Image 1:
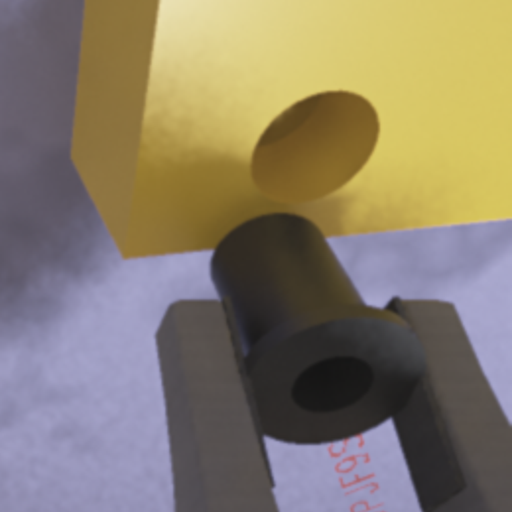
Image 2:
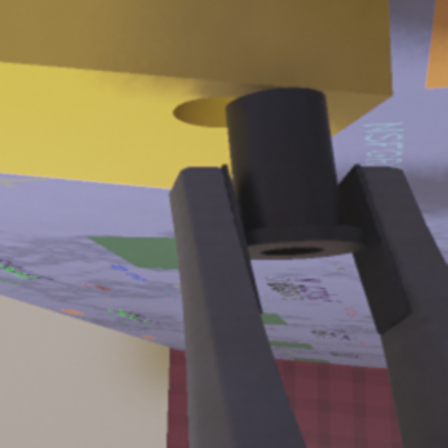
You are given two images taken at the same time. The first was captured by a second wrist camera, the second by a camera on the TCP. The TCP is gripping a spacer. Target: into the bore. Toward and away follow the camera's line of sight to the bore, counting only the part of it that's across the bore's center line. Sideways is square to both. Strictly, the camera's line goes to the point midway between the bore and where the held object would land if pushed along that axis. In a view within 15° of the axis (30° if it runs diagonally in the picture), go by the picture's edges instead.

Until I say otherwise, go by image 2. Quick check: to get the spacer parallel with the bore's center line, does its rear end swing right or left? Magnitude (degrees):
left, 6°
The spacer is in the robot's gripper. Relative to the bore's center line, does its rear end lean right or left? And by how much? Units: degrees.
right, 6°
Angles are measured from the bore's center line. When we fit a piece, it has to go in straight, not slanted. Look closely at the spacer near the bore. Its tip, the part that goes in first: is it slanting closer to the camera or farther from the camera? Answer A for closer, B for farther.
A
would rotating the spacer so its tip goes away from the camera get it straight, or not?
yes
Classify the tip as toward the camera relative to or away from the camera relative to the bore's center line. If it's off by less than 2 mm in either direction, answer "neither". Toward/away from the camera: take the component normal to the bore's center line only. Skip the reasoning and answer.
toward
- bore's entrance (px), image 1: (314, 149)
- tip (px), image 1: (266, 259)
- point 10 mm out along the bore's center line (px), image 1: (359, 198)
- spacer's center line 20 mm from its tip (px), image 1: (328, 378)
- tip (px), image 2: (274, 103)
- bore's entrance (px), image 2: (219, 113)
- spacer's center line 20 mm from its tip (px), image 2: (290, 244)
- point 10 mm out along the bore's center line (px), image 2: (218, 173)
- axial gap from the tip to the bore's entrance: 2.8 mm
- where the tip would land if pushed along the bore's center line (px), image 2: (274, 85)
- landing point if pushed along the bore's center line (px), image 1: (256, 245)
